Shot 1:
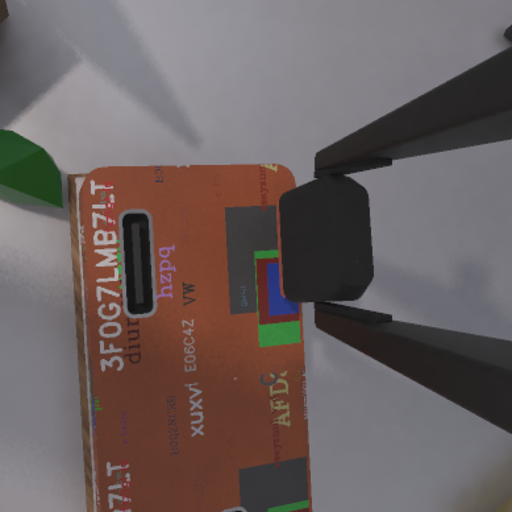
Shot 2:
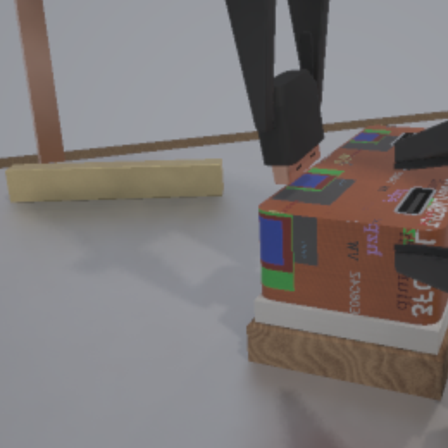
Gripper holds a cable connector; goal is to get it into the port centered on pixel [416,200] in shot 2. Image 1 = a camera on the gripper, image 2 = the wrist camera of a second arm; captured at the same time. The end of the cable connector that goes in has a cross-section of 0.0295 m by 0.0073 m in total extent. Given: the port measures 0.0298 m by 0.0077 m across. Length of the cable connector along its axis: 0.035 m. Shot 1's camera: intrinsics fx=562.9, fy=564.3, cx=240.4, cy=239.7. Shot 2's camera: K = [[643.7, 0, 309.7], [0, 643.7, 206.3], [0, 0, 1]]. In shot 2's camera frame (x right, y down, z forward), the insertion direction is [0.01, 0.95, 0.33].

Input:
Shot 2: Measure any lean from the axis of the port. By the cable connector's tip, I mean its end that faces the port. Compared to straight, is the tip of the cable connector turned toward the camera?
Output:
No
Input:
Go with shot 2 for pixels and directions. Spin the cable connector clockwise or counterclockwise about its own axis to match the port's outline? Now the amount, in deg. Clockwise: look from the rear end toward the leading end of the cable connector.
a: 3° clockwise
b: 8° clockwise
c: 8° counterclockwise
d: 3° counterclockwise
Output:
d
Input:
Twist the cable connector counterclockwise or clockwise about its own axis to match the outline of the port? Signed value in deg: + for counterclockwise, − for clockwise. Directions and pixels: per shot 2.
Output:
3
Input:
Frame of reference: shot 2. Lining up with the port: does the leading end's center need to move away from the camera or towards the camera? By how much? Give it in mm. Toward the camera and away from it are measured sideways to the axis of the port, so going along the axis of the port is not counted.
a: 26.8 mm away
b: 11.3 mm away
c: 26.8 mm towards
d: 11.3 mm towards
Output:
d
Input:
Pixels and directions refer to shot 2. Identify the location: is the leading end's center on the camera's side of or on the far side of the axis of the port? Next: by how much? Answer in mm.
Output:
11.3 mm to the far side
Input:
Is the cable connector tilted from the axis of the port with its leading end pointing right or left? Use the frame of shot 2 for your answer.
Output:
right
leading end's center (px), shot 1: [288, 249]
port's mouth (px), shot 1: [137, 263]
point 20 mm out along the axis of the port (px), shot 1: [147, 266]
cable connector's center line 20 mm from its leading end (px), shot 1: [322, 241]
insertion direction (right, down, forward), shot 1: [-0.30, 0.00, 0.95]
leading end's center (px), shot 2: [298, 169]
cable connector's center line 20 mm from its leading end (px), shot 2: [290, 118]
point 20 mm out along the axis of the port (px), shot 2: [418, 146]
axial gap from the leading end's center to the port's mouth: 8.1 mm
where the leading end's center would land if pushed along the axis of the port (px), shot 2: [299, 189]
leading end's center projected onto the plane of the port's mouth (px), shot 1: [278, 248]
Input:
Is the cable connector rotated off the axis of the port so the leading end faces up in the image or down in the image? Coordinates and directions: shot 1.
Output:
down
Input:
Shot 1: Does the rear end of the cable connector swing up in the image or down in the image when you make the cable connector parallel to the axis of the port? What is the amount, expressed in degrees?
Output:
7° down
